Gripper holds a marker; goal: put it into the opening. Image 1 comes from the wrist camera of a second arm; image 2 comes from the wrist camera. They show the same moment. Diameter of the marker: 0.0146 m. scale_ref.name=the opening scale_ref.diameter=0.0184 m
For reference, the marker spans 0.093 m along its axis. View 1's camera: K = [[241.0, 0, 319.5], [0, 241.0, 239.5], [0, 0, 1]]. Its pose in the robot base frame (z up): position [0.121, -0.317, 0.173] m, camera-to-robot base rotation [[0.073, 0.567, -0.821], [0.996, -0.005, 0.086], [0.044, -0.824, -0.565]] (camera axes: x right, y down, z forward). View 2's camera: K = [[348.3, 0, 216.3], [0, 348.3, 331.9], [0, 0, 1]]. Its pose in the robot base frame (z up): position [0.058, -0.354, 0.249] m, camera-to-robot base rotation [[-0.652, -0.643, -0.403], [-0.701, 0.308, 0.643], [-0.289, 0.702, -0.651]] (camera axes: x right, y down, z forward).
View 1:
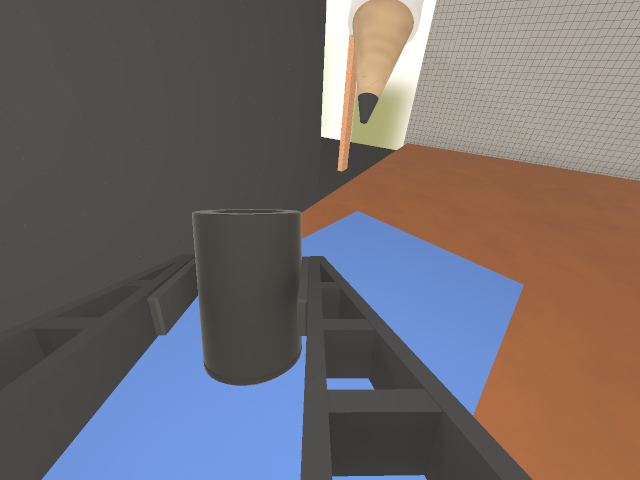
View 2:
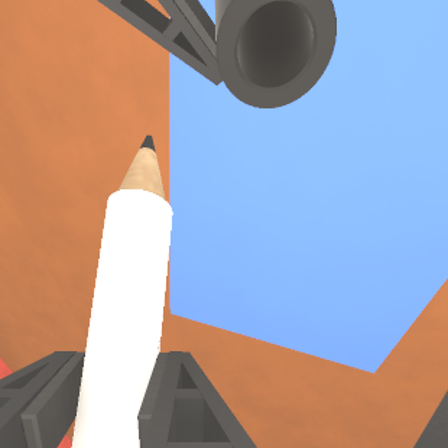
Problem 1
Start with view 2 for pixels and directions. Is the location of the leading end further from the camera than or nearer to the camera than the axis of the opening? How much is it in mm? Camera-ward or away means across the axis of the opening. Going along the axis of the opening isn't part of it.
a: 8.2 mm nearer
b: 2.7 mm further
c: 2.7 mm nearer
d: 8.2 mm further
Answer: d
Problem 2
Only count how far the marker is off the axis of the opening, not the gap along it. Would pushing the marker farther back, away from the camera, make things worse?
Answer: Yes
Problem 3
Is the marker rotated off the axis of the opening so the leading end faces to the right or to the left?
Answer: Right
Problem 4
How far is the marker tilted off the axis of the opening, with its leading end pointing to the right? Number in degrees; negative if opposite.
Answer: 4
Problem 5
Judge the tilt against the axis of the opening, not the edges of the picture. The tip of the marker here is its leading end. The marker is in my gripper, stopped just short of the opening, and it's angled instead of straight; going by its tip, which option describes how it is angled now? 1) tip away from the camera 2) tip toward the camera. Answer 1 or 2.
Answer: 2
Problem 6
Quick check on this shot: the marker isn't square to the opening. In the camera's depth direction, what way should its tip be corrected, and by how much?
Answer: Away from the camera, 11°
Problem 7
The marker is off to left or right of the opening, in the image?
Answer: Left
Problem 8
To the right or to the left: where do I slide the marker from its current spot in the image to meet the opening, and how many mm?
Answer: To the right, 31.0 mm
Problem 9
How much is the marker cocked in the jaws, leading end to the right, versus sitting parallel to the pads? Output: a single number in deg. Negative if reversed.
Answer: 3
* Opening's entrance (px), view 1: [249, 211]
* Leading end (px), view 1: [363, 122]
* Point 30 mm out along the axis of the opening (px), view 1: [245, 96]
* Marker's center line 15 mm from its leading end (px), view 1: [377, 49]
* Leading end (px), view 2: [149, 137]
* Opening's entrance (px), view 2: [275, 50]
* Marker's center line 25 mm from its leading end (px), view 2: [138, 229]
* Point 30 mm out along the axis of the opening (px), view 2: [287, 131]
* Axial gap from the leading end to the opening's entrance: 19.8 mm
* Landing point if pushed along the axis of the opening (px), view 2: [154, 87]
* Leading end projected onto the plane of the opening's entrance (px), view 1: [360, 215]
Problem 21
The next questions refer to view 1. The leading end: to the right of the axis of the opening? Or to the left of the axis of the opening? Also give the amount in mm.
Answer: 27.7 mm right
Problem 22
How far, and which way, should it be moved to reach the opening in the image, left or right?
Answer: 27.7 mm left
